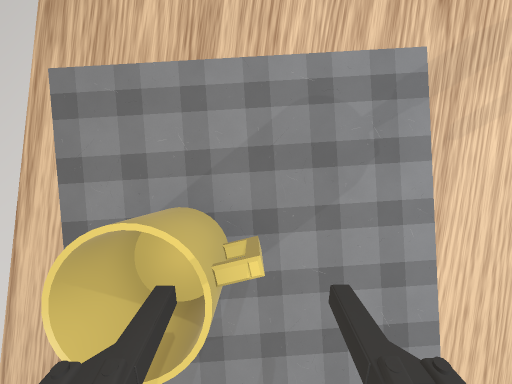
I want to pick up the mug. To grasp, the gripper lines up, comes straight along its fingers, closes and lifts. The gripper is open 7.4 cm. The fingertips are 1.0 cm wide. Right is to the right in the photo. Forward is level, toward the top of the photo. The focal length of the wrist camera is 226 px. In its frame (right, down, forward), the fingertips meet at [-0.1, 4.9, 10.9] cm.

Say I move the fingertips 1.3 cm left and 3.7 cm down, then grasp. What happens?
It's held firmly, and lifts cleanly.
